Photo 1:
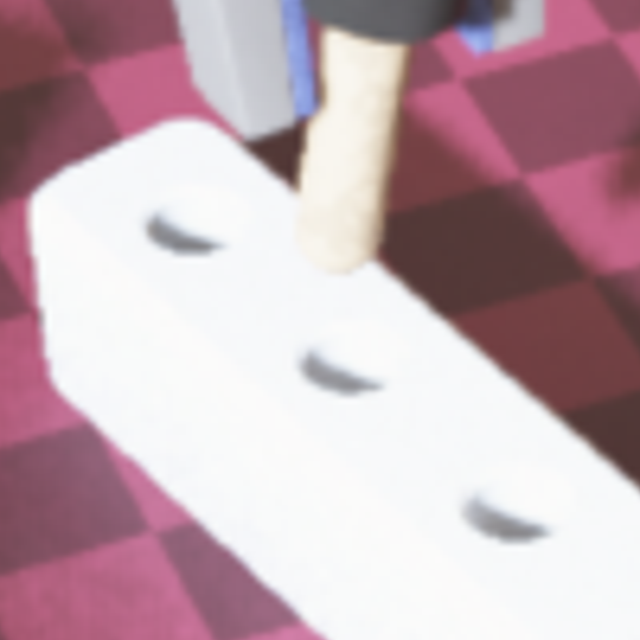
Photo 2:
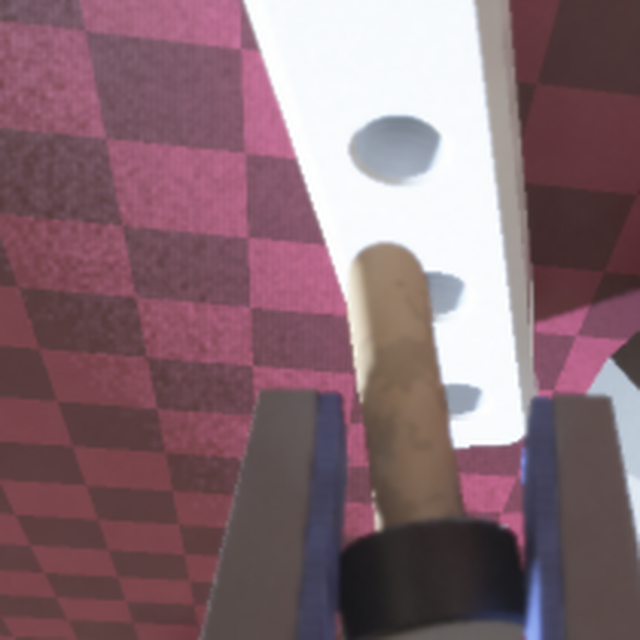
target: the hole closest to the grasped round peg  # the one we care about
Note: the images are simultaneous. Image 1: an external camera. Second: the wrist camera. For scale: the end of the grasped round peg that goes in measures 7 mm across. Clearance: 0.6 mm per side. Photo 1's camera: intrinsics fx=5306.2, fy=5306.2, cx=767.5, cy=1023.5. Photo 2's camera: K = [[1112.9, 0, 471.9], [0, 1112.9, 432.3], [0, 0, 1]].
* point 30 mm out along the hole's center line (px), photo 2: (387, 443)
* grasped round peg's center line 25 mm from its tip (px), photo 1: (373, 15)
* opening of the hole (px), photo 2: (400, 152)

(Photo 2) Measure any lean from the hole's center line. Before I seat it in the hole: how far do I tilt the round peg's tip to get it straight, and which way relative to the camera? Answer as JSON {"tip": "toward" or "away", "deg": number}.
{"tip": "away", "deg": 4.6}

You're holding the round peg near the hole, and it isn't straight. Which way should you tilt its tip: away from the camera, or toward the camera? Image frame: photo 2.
away
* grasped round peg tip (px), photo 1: (332, 264)
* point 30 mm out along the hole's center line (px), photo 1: (330, 63)
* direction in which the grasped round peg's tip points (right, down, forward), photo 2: [-0.16, -0.91, 0.39]
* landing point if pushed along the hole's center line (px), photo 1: (339, 365)
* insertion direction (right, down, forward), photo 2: [0.00, -0.88, 0.48]
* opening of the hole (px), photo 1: (352, 357)

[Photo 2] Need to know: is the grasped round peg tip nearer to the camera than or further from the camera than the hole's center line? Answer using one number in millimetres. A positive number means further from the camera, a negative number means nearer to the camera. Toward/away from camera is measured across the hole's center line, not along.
+0.4

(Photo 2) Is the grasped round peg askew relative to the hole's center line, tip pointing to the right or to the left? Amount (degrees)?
left, 9.5°
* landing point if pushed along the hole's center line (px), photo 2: (385, 154)
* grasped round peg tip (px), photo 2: (381, 247)

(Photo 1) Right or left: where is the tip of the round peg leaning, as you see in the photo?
left

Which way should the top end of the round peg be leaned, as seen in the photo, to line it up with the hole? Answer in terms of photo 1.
Left
